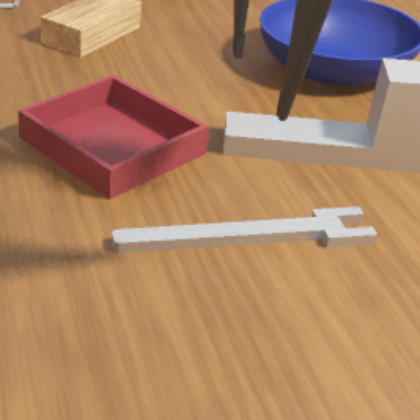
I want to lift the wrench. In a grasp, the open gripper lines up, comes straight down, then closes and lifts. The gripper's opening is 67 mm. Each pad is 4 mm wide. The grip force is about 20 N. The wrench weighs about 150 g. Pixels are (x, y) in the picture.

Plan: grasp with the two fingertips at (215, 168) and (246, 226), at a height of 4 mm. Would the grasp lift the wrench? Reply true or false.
false
